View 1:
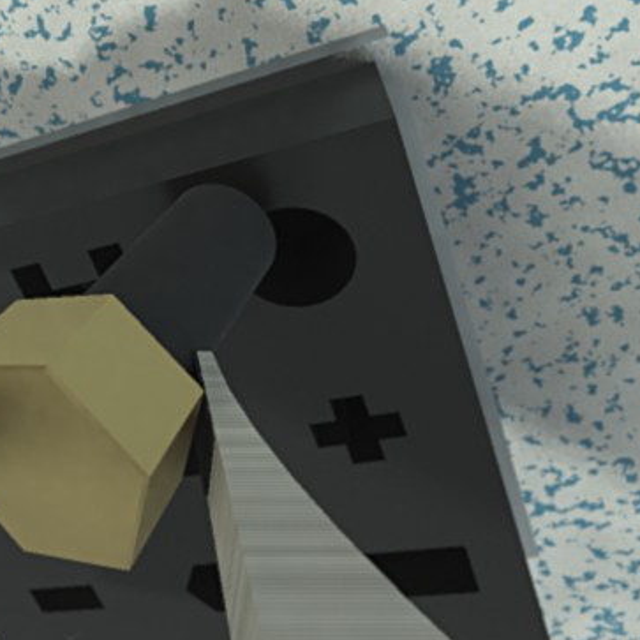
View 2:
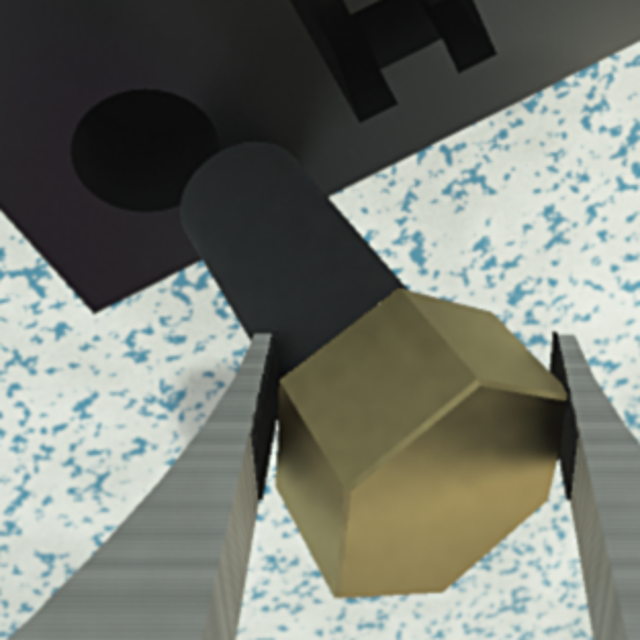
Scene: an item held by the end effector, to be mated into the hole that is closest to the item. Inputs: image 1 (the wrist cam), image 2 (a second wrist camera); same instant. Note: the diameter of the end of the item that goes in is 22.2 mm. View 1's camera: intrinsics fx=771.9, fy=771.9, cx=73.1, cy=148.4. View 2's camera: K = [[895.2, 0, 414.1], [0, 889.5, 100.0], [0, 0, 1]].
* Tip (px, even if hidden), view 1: (224, 230)
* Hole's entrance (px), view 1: (294, 258)
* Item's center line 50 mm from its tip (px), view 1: (106, 377)
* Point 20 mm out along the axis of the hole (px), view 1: (297, 318)
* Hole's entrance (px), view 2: (147, 152)
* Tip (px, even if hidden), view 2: (239, 192)
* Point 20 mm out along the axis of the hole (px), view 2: (142, 219)
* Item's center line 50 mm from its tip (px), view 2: (376, 382)
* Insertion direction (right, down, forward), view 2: [-0.22, -0.46, 0.86]
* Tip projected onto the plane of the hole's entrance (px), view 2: (238, 179)
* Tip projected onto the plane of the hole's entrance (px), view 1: (225, 219)

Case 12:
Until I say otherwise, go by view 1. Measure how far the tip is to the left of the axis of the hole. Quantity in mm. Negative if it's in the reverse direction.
13.9

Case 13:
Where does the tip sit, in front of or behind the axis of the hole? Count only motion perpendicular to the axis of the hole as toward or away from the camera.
In front

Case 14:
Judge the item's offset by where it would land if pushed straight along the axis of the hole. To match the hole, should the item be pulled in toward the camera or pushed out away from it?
Pushed out

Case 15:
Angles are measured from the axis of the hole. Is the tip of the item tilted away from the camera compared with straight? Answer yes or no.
yes

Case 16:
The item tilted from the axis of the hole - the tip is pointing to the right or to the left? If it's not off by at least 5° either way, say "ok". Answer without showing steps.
Right

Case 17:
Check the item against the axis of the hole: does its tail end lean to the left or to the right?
Left

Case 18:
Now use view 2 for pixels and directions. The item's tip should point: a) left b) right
b
